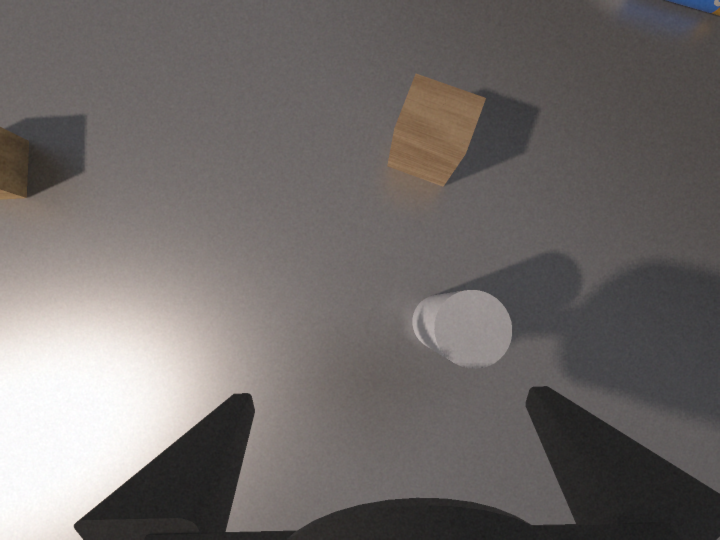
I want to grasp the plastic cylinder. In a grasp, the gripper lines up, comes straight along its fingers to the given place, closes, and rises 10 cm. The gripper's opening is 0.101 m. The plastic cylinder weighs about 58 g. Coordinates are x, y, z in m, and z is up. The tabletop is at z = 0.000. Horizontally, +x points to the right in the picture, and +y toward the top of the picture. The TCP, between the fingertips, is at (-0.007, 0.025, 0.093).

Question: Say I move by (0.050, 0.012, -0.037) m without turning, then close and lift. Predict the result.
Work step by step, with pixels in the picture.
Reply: Open fingertips: (382, 355) and (593, 350)
Their height above the table: 0.056 m
Way in: clear.
The fingers overlap it by 0.012 m from their tips.
They only catch its edge, so the first finger pushes it aside.
Answer: A finger catches its edge, and pushes it aside.

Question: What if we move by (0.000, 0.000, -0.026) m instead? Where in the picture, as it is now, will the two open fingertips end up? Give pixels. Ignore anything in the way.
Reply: (271, 385) and (499, 380)

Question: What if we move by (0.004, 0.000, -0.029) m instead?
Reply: (280, 384) and (505, 379)
